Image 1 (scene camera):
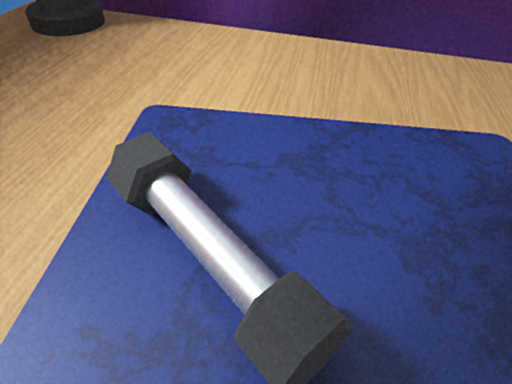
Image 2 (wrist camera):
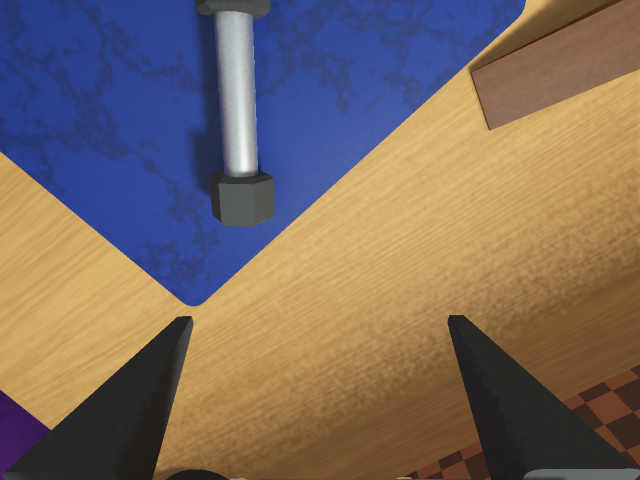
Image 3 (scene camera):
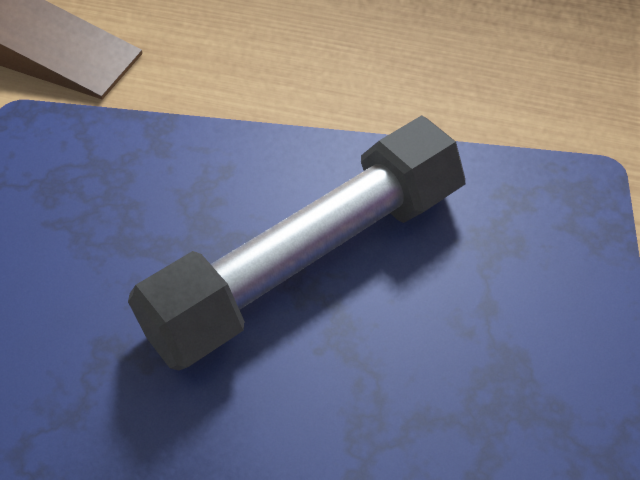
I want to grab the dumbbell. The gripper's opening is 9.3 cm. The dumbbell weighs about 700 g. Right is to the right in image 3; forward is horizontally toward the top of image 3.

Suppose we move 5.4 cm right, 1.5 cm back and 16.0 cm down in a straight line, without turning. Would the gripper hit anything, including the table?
No.
